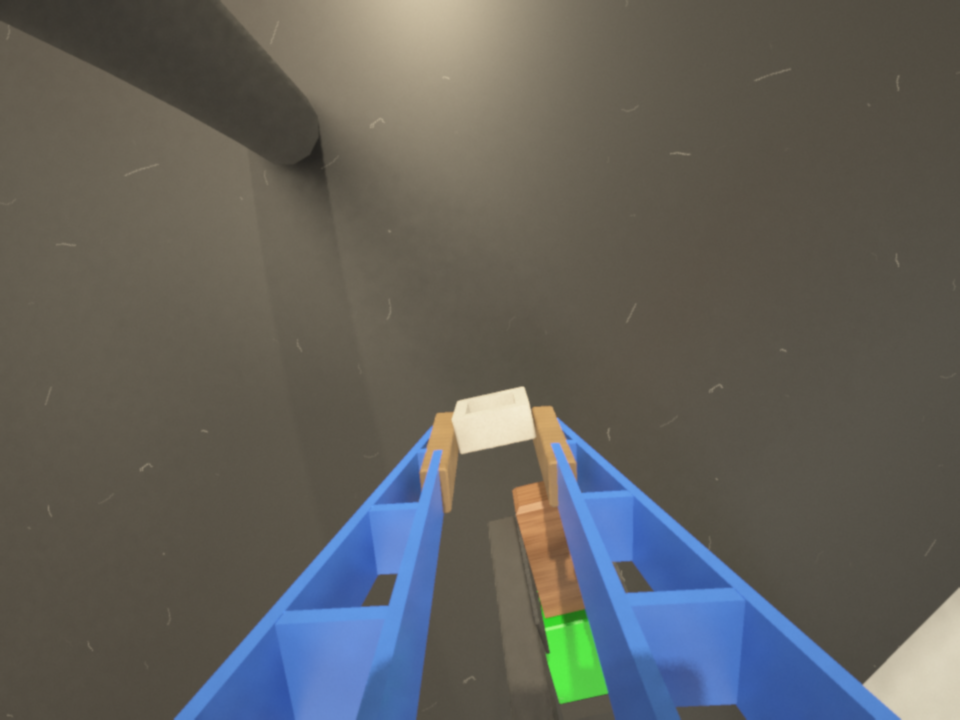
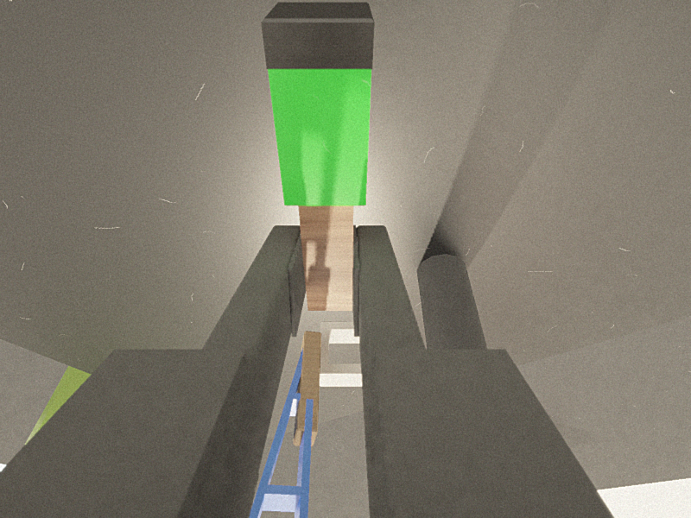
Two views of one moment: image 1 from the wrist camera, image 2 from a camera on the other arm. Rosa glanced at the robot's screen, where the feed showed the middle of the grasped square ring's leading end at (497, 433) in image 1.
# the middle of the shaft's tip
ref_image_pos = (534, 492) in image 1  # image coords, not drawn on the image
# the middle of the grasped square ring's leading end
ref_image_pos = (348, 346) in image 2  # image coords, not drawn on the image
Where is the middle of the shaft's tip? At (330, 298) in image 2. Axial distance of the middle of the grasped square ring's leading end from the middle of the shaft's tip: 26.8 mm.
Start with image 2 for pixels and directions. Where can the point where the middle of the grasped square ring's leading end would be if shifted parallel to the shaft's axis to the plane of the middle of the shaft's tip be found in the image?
(348, 302)
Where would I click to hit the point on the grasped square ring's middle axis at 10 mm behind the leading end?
(347, 357)
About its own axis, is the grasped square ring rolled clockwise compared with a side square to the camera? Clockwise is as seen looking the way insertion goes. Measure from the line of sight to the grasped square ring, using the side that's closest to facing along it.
Yes
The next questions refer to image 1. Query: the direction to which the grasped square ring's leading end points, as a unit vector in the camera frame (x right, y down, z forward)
[0.23, 0.96, 0.15]
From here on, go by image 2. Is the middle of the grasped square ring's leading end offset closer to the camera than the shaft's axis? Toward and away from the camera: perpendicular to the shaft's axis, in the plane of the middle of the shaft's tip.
Yes
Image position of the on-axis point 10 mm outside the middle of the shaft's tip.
(331, 315)
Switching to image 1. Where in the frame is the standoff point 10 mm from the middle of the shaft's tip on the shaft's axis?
(527, 468)
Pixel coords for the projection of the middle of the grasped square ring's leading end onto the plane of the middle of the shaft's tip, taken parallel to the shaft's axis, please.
(516, 500)
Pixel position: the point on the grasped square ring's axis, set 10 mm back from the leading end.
(491, 406)
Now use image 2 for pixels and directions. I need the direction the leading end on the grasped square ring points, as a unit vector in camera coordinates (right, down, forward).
[0.03, -0.69, -0.73]
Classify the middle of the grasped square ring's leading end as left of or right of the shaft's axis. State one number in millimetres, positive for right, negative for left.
6.8
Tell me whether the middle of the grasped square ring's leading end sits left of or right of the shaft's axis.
Right
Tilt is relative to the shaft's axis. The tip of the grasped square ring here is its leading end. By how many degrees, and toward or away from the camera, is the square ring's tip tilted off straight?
5.9 degrees, toward the camera.
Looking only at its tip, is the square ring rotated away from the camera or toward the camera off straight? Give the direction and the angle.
Toward the camera, 5.9°
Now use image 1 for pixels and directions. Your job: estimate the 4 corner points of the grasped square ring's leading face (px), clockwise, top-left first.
(464, 430), (530, 416), (536, 438), (459, 454)
